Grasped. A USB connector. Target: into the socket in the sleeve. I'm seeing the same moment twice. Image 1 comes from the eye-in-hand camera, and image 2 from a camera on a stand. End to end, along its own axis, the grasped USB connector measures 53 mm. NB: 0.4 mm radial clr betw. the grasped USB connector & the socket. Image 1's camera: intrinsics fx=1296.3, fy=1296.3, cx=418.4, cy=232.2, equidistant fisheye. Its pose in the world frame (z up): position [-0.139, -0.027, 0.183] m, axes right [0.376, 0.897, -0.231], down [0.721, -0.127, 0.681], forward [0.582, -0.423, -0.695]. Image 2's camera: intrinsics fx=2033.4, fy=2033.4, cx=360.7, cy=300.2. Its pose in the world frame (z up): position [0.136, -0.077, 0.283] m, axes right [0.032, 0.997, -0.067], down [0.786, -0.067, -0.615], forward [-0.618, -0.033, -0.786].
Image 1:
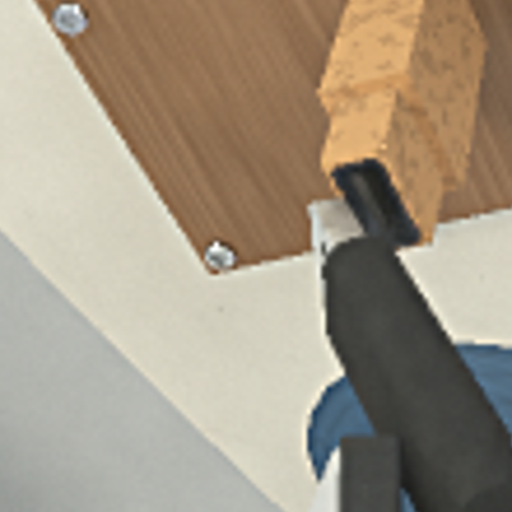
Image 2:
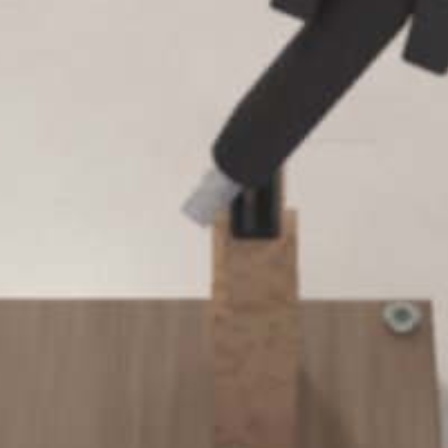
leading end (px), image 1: (329, 239)
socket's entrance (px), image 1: (376, 206)
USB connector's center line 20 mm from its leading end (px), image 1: (380, 330)
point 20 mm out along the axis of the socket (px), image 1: (349, 320)
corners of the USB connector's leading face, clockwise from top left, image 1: (309, 202), (344, 195), (349, 275), (315, 282)
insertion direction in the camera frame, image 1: [0.13, -0.66, 0.74]
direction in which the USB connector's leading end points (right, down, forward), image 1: [-0.34, -0.51, 0.79]
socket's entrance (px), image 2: (255, 201)
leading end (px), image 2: (207, 195)
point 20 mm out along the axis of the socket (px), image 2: (256, 101)
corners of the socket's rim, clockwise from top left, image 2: (236, 167), (274, 167), (274, 236), (236, 236)
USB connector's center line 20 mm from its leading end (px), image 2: (279, 111)
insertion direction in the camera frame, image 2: [-0.05, 0.62, 0.78]
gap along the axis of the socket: 3 mm
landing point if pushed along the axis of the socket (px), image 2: (207, 208)
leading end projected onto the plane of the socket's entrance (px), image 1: (333, 225)

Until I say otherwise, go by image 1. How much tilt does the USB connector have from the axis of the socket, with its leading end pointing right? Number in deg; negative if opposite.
-24

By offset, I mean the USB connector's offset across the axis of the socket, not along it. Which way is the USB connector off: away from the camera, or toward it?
away

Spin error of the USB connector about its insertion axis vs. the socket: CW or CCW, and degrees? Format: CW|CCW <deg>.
CW 22

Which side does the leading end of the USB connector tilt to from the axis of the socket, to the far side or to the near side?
far side
